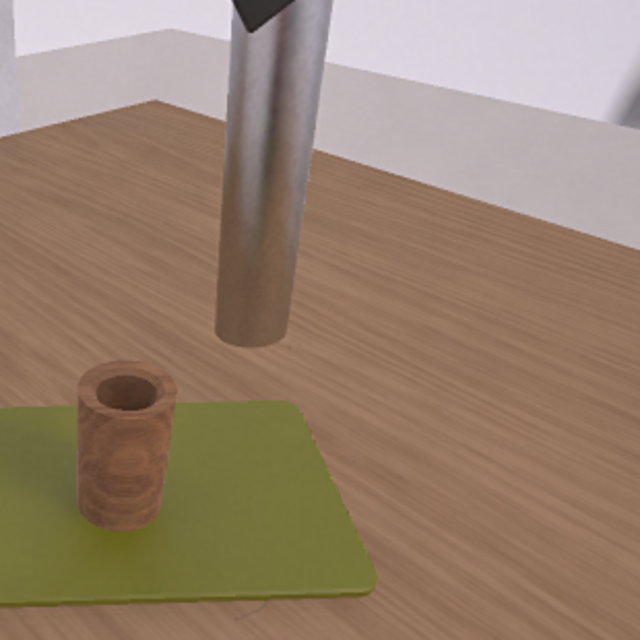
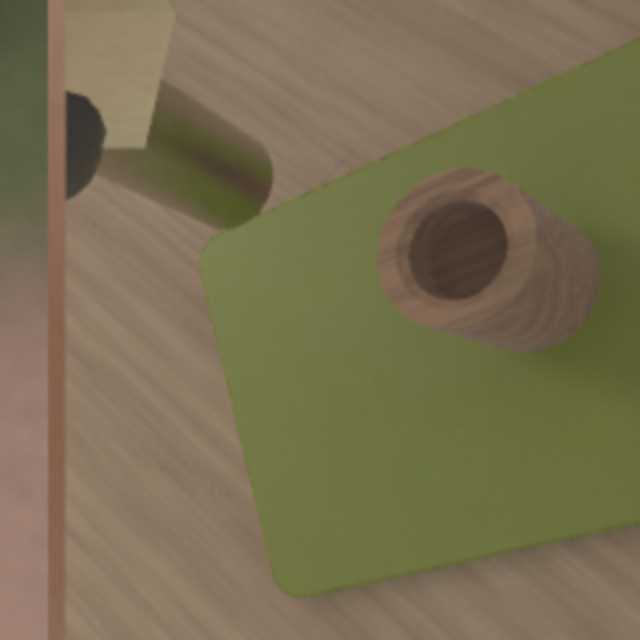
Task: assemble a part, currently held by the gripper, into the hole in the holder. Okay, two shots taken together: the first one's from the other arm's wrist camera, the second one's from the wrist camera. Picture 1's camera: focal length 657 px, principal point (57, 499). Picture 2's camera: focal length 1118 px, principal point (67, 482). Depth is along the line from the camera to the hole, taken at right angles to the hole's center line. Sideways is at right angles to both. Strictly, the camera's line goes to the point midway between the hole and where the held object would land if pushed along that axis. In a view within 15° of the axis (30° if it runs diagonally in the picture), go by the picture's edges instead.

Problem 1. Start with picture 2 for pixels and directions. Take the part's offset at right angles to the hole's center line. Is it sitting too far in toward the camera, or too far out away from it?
Too far out away from it
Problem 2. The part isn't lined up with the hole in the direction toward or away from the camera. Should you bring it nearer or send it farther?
Nearer
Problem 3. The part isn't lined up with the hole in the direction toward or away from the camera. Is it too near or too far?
Too far
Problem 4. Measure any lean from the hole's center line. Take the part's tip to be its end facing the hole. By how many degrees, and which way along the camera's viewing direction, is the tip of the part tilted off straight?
5° away from the camera
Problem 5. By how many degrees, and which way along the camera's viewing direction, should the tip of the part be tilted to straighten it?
5° toward the camera
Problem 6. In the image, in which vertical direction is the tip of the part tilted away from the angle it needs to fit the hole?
Down
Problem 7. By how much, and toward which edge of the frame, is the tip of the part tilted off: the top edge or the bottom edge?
3° toward the bottom edge
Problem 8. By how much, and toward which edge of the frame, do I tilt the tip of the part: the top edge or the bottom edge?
3° toward the top edge
